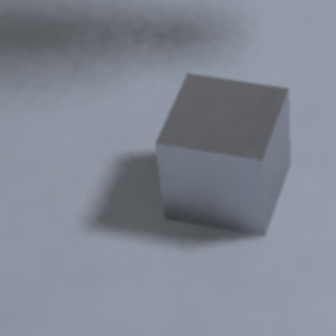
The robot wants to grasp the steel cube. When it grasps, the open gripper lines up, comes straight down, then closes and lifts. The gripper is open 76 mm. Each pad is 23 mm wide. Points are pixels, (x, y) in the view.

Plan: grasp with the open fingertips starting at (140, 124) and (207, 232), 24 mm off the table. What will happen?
It slips out as the fingers close.
